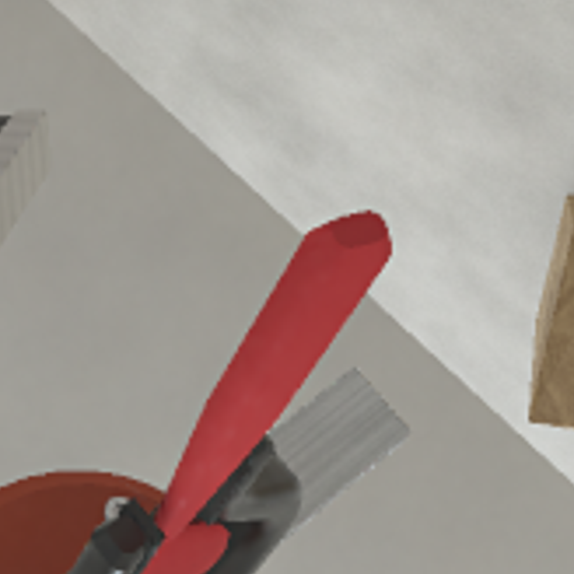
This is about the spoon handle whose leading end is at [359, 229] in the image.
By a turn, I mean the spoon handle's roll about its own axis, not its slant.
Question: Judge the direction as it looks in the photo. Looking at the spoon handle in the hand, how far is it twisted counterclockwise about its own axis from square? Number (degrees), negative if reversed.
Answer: -21

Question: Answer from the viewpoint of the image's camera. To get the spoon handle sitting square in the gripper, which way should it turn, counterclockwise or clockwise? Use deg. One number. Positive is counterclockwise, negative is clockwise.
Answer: 21

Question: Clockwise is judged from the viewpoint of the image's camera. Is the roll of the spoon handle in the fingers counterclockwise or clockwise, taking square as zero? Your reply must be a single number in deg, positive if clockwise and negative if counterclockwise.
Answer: 21
